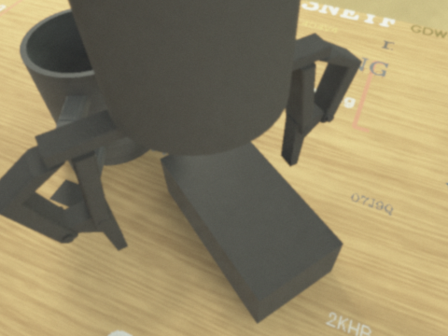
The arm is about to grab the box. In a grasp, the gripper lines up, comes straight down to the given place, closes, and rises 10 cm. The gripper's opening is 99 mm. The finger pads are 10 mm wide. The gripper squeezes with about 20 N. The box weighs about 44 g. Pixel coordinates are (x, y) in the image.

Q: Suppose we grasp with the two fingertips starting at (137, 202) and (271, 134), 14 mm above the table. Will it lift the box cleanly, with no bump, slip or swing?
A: Yes
